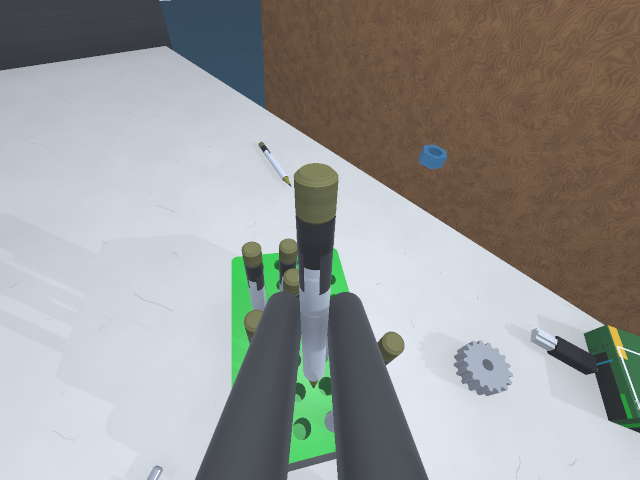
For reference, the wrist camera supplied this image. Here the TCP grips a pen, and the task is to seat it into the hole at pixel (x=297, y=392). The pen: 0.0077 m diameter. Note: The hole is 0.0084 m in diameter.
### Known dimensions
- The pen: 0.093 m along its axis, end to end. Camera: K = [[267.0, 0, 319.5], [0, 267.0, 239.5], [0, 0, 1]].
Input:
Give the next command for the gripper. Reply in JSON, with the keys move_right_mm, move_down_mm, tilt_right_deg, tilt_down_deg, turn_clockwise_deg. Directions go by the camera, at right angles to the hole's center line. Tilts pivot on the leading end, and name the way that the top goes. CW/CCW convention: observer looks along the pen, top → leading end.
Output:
{"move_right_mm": -5.2, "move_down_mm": -2.6, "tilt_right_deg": 5, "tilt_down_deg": 11, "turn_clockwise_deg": 0}
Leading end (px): x=313, y=387
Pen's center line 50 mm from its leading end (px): x=314, y=316
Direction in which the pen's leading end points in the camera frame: [-0.02, 0.75, 0.66]
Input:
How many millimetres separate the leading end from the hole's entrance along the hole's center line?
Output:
Hard to tell from nearly end-on: probably 24 to 40 mm. A side view would help.
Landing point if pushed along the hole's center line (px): x=307, y=398
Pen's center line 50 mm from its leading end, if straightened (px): x=332, y=349
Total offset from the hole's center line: 5.8 mm
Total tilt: 12 degrees
